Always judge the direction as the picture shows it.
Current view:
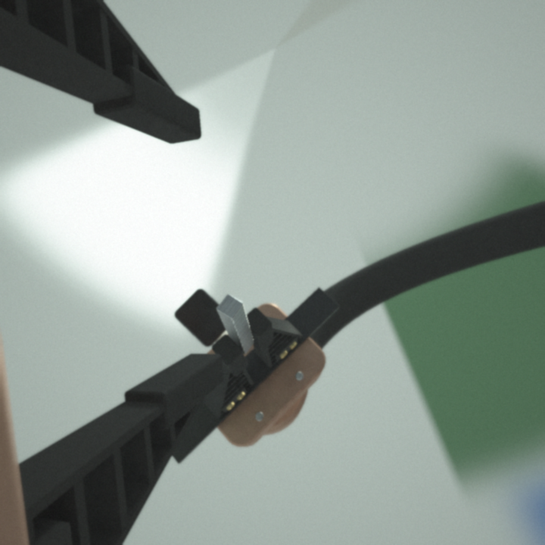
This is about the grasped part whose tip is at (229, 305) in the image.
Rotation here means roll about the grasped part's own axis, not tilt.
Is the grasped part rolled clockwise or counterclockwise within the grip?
Counterclockwise

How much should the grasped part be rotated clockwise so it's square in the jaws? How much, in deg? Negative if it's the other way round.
13
